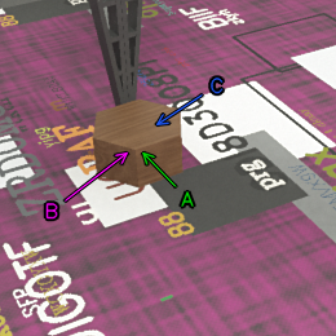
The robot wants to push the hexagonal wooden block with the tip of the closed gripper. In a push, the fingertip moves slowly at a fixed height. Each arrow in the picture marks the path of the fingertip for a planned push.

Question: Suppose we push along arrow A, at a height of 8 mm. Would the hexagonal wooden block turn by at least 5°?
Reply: No.
